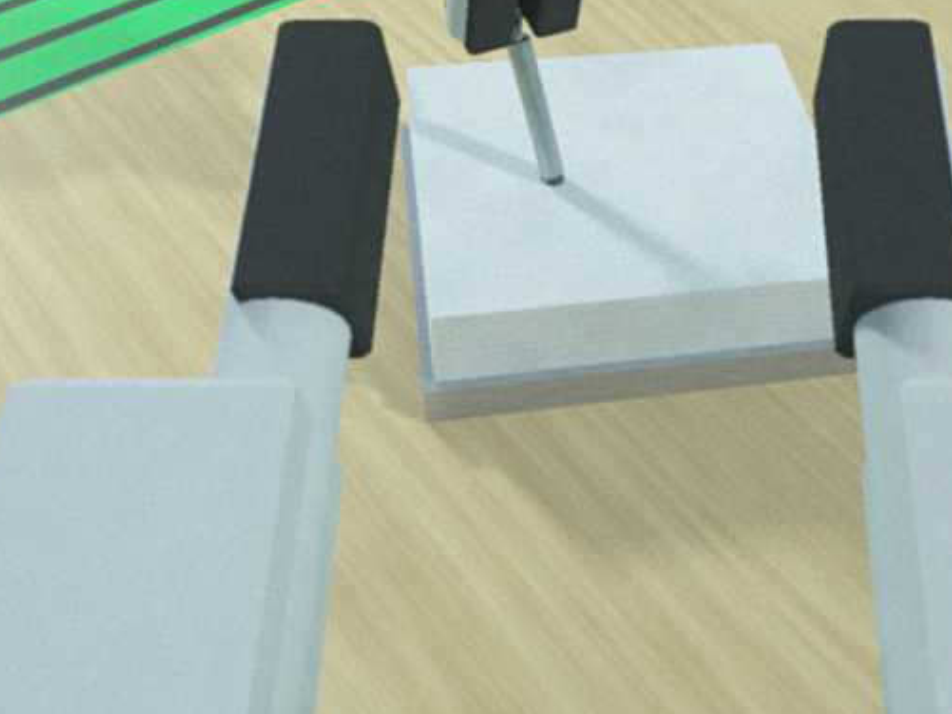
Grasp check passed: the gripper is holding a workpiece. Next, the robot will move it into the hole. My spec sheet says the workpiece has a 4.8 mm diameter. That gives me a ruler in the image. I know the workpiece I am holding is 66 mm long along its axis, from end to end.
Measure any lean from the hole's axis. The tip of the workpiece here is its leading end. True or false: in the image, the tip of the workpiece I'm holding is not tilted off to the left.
True

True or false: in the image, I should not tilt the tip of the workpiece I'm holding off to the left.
False

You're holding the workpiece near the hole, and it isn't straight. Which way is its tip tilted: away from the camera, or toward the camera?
toward
